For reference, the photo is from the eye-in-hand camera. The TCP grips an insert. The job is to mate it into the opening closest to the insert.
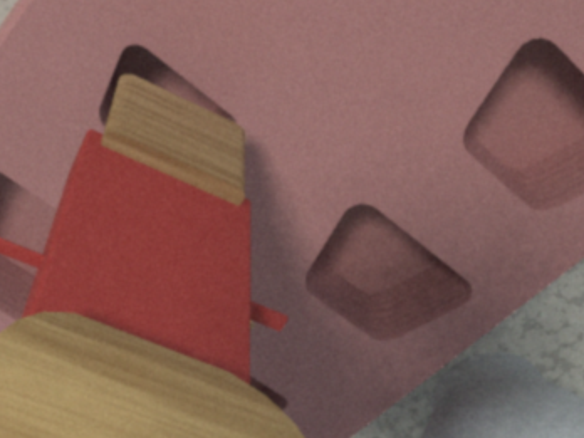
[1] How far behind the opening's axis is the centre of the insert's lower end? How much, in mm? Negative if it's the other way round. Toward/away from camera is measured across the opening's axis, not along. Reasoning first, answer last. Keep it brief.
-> Tip at [169, 132], opening at [161, 116]
Gap along the axis ≈ 10.4 mm
Pushed straight in, it lands at [172, 106]
Its miss has a component of 11.5 px toward the viewer
Scale that way ≈ 5.41 px/mm
Offset = 11.5 / 5.41 = 2.1 mm
Answer: -2.1

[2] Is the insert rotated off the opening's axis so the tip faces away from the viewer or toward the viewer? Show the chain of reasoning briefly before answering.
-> Tip at [169, 132]
50 mm back along its center line: [137, 336]
If it were straight, that would be at [150, 322]
The difference has a component of 16.2 px away from the viewer
At about 6.77 px/mm, that's 16.2 / 6.77 = 2.4 mm
Its rear end leans asin(2.4 / 50) = 3° that way, so its tip points toward the viewer
Answer: Toward

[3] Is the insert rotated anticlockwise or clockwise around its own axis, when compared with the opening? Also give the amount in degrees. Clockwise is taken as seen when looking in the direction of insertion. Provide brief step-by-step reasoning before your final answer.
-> Across its tip, its midline runs from [111, 105] to [226, 158]
Matched to the opening, that would run from [118, 94] to [218, 168]
So it's rolled about 13° anticlockwise
Answer: Anticlockwise, 13 degrees

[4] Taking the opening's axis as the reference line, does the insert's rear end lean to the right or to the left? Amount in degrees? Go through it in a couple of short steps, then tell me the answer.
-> Tip at [169, 132]
50 mm back along its center line: [137, 336]
If it were straight, that would be at [150, 322]
The difference has a component of 11.2 px to the left
At about 8.69 px/mm, that's 11.2 / 8.69 = 1.3 mm
Its rear end leans asin(1.3 / 50) = 1° that way, so its tip points to the right
Answer: Left, 1 degree
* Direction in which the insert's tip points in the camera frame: [0.02, -0.63, 0.78]
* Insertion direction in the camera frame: [-0.01, -0.59, 0.81]
